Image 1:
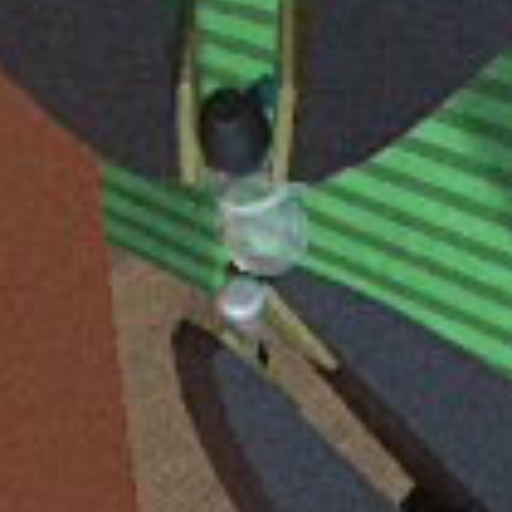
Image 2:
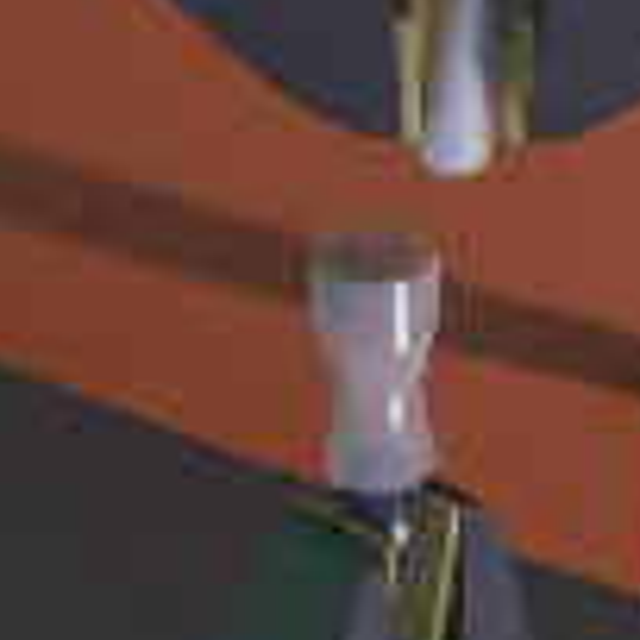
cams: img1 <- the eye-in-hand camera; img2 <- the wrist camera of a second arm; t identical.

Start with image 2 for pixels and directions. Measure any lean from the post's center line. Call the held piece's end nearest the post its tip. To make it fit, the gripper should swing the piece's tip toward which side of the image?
Right
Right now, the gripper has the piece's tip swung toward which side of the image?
Left
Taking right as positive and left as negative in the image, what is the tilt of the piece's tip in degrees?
-6°
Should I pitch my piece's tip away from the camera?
Yes.
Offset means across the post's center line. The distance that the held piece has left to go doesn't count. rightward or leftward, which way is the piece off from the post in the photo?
leftward
